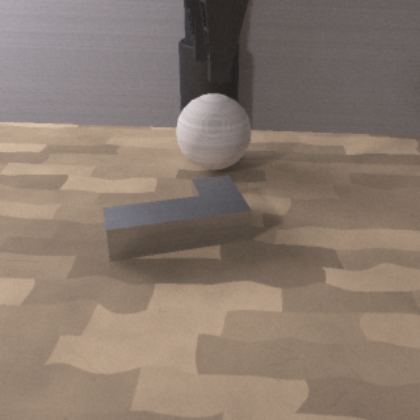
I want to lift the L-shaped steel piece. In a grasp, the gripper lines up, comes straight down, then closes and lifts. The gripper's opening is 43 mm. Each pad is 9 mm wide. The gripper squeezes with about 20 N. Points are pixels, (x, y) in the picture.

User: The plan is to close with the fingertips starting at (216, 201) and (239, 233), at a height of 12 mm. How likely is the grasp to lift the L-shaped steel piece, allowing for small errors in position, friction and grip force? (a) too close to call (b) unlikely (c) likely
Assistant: b
